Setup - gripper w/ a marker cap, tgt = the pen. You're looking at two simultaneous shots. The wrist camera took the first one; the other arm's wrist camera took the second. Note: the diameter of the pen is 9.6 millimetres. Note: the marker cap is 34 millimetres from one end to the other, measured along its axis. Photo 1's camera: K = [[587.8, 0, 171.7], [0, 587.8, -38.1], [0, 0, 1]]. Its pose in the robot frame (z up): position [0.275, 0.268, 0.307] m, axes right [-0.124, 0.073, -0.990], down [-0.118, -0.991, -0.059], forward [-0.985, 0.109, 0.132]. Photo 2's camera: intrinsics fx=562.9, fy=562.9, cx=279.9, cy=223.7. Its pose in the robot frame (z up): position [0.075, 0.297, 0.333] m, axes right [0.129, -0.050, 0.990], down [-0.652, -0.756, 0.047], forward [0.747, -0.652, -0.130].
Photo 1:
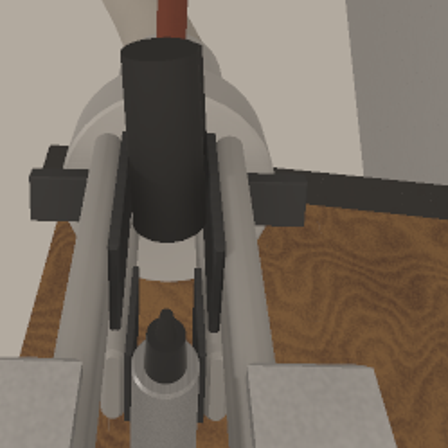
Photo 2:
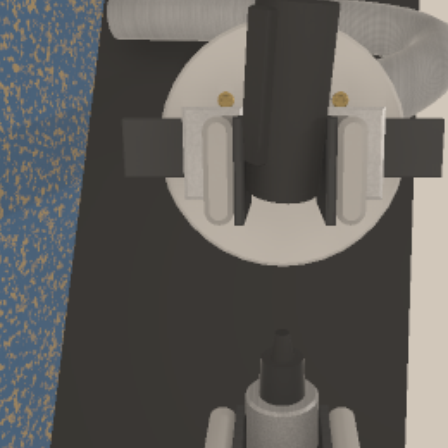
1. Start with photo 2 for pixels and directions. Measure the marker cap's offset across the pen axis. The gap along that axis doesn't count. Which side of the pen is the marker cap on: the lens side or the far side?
the far side
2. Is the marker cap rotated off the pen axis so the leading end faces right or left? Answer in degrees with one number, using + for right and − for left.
-4.5
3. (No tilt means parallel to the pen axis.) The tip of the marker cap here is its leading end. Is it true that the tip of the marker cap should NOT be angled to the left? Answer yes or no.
yes
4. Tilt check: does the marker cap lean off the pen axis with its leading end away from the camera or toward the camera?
Away
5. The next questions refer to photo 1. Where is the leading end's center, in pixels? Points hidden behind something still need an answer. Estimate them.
(169, 220)
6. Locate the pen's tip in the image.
(166, 314)
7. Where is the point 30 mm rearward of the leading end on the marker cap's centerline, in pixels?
(160, 69)
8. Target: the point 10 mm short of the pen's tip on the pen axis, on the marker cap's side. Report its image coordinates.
(167, 276)
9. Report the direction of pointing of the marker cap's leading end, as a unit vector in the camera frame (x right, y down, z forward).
[0.06, 0.99, 0.16]
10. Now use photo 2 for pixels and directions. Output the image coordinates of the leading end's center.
(281, 189)
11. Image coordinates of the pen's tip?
(282, 332)
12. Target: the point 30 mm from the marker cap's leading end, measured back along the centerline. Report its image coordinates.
(296, 24)
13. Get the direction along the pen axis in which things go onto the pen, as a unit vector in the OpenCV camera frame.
[0.00, 0.96, 0.29]
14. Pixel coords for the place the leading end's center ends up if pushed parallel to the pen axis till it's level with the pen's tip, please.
(281, 322)
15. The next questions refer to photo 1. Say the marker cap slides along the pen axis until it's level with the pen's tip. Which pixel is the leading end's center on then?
(166, 333)
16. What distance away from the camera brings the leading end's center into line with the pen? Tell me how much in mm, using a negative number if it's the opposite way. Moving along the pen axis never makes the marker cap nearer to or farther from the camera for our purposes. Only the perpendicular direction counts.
+4
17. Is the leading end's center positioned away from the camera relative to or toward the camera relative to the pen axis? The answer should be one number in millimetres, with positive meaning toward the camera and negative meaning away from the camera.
+4
